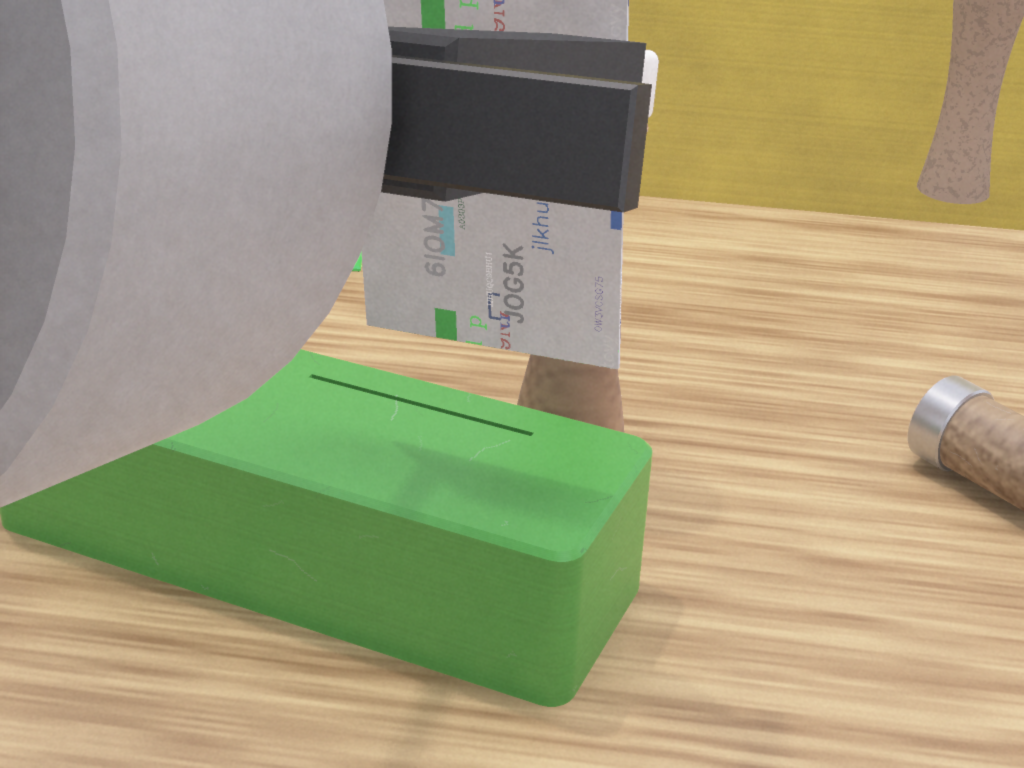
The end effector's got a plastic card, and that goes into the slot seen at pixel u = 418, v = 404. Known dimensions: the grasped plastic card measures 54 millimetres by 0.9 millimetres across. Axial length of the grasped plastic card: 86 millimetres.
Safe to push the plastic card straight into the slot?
No. Swing the plastic card's rear end 3° right, pivoting on its leading end. Twist it 3° clockwise, as seen from its rear end. Shift the plastic card 14.7 mm left and 20.7 mm farther from the camera. Then guide it straight in.
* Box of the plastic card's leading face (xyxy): [372, 325, 612, 369]
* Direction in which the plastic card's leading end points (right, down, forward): [0.01, 0.86, 0.51]
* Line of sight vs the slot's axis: 59°
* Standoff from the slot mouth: 26.2 mm
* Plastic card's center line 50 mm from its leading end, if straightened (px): (498, 106)
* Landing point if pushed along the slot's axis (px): (485, 456)
